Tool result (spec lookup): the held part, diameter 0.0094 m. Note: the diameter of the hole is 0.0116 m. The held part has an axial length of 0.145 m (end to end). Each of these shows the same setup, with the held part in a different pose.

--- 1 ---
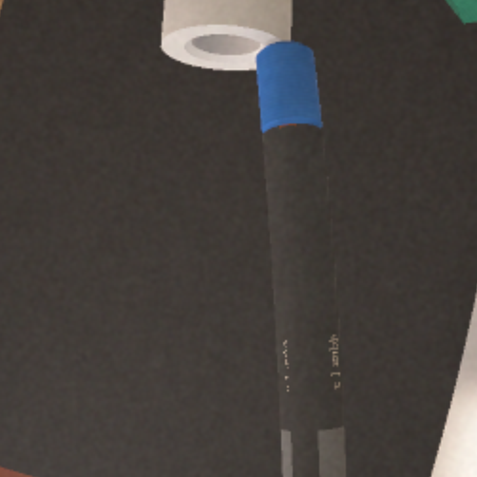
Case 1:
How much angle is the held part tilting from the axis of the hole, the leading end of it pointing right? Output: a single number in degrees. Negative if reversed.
-7
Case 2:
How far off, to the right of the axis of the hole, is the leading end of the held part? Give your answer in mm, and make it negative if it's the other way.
+9.6
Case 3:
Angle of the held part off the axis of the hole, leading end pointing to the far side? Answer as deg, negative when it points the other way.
+7
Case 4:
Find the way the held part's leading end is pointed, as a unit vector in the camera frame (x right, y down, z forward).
[-0.05, -0.99, 0.11]

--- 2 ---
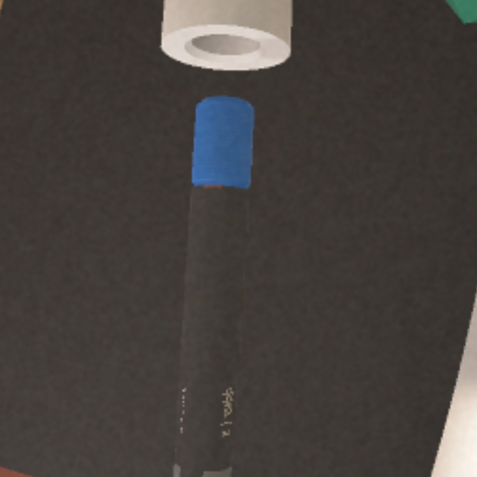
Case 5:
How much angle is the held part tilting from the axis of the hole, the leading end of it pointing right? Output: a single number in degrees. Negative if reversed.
0
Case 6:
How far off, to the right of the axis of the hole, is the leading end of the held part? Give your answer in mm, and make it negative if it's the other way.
+0.5
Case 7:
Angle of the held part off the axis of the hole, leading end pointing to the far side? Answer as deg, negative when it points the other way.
0
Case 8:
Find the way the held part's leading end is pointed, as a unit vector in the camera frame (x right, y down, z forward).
[0.06, -1.00, -0.03]

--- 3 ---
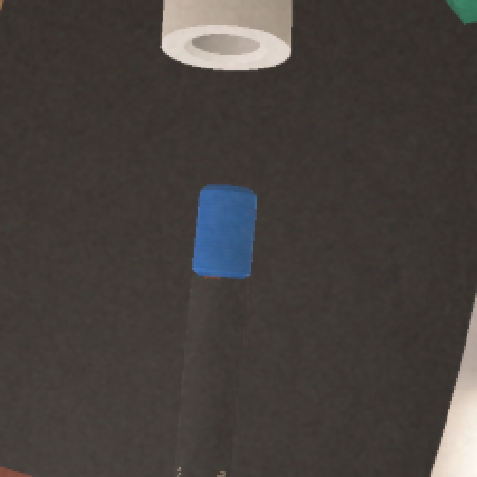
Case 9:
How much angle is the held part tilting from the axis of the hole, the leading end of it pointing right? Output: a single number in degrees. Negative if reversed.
+2
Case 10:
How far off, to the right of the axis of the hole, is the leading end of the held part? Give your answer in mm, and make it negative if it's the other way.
+1.9
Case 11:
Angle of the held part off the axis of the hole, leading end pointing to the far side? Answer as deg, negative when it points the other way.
0
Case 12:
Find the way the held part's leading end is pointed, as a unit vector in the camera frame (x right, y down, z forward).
[0.09, -1.00, -0.02]

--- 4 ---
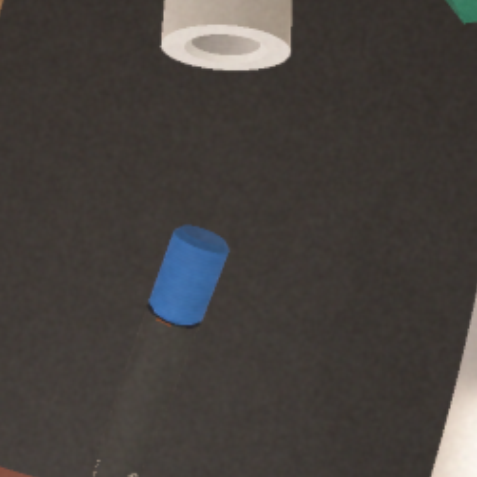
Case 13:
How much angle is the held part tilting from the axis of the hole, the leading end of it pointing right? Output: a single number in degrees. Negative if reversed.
+16
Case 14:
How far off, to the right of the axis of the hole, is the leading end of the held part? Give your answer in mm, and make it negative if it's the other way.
-1.7
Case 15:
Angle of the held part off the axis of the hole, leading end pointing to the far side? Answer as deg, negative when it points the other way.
-19
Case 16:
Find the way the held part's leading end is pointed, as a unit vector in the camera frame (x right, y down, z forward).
[0.34, -0.88, -0.34]
